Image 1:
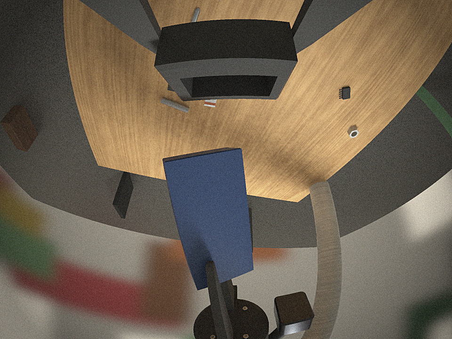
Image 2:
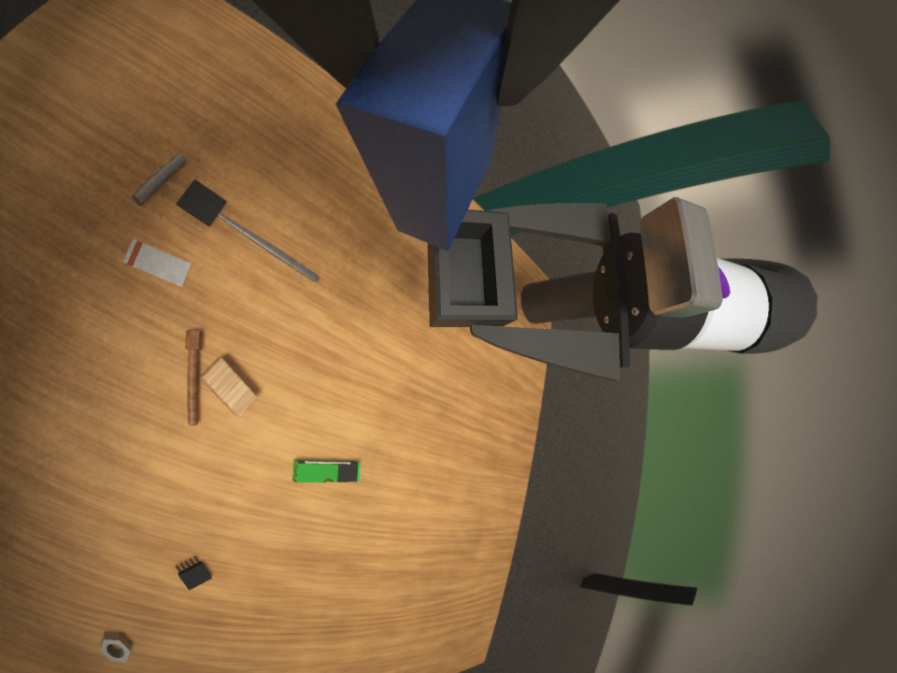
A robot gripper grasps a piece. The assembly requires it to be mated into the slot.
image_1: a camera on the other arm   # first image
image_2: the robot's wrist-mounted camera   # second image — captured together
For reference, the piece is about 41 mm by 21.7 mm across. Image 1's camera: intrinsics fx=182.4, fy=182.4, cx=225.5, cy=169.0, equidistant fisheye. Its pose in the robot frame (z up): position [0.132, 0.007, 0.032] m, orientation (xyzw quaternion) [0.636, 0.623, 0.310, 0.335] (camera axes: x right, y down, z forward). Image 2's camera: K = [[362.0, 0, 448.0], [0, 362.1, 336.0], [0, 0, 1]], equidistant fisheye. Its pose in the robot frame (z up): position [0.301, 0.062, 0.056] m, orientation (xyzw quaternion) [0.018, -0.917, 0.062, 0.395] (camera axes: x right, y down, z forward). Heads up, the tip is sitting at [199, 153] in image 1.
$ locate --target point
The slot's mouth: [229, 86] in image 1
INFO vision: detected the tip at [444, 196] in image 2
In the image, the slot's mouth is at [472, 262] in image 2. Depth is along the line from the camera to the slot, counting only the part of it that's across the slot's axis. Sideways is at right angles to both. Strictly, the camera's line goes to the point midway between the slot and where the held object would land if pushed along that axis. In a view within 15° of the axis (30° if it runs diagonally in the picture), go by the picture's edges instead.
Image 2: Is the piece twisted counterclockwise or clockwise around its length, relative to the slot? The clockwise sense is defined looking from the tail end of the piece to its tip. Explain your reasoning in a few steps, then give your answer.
Across its tip, its midline runs from [421, 187] to [467, 206]
Matched to the slot, that would run from [418, 197] to [469, 196]
So it's rolled about 25° clockwise
So: clockwise

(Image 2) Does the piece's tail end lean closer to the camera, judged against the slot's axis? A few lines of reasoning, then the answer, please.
Tip at [444, 196]
50 mm back along its center line: [441, 130]
If it were straight, that would be at [476, 115]
The difference has a component of 25.9 px closer to the camera
At about 2.58 px/mm, that's 25.9 / 2.58 = 10.0 mm
Its tail end leans asin(10.0 / 50) = 12° that way, so its tip points farther from the camera
So: yes

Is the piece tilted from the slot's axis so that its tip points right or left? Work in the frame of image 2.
right

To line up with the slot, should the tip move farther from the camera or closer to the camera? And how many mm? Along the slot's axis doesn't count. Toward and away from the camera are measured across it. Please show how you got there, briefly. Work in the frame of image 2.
Image 2: tip at [444, 196], slot at [472, 262]
Image 1: tip at [199, 153], slot at [229, 86]
Let g be the gap along the axis, d the offset away from image 2's camera, and s the offset to the right in image 2
s ≈ -24.5 mm
In image 2 it looks 14.1 mm out along the axis: 0.41 g + 0.9 d + 0.16 s = 14.1
In image 1 it looks 35.4 mm out along the axis: 0.9 g - 0.2 d - 0.4 s = 35.4
Solving: g = 29.9 mm, d = 6.4 mm
So: closer, 6.4 mm

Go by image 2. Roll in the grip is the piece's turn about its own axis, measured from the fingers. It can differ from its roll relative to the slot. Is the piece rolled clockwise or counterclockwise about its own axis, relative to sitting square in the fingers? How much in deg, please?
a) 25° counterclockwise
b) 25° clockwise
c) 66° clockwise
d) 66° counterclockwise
b

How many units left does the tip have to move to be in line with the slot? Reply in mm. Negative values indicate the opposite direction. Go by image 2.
-24.5

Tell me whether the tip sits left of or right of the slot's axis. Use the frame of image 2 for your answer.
left
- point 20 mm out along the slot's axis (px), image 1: [229, 126]
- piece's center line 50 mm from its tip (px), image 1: [213, 232]
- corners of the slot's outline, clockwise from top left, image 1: [179, 78], [277, 76], [269, 96], [191, 97]
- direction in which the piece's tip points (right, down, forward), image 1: [-0.13, -0.97, -0.19]
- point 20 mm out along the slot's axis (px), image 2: [484, 247]
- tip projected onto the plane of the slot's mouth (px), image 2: [432, 227]
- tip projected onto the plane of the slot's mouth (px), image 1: [200, 101]

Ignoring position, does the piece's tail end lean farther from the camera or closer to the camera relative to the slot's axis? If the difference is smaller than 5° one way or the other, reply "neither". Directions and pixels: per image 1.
farther

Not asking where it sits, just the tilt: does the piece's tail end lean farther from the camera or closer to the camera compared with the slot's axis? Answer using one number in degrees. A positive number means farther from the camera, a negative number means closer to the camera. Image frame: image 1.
11
